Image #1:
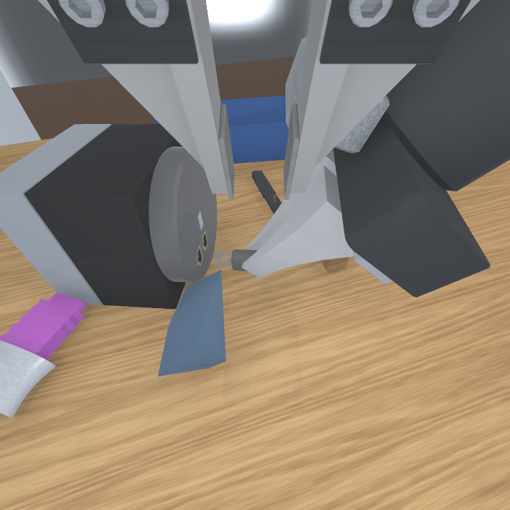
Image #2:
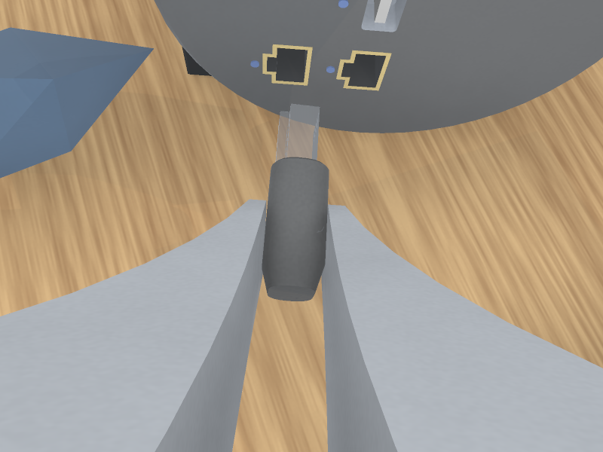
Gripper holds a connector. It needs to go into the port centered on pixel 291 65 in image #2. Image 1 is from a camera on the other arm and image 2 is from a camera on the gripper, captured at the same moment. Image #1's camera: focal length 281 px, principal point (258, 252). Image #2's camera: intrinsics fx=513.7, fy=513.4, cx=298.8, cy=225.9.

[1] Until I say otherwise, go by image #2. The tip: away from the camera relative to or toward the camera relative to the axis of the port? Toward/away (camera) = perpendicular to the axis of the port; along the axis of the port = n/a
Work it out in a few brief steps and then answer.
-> Image #2: tip at (302, 118), port at (291, 65)
Image #1: tip at (214, 259), port at (199, 256)
Let g be the gap along the axis, d the offset away from image #2's camera, and s the offset to the right in image #2
s ≈ 3.3 mm
In image #2 it looks 11.9 mm out along the axis: 0.79 g + 0.62 d - 0.01 s = 11.9
In image #1 it looks 1.9 mm across the axis (down is positive): 0.68 d - 0.74 s = 1.9
Solving: g = 10.1 mm, d = 6.4 mm
=> Away
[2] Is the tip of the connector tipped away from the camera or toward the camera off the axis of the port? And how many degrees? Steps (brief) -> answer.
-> If it were straight, the connector would be seen about 57° from end-on
It's seen about 56° from end-on
Its rear end leans 57 - 56 = 1° toward the camera, so its tip points away from the camera
=> Away, 1°
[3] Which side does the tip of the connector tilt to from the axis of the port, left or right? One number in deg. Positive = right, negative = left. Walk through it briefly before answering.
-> Tip at (302, 118)
30 mm back along its center line: (294, 236)
If it were straight, that would be at (298, 237)
The difference has a component of 3.3 px left
At about 4.61 px/mm, that's 3.3 / 4.61 = 0.7 mm
Its rear end leans asin(0.7 / 30) = 1° that way, so its tip points right
=> 1
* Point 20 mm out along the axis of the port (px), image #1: (225, 257)
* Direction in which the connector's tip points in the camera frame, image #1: [-0.99, -0.04, 0.13]
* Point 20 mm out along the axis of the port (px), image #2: (287, 140)
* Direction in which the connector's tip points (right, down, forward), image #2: [0.06, -0.92, 0.38]
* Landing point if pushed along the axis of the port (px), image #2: (304, 83)
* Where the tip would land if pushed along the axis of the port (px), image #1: (202, 258)
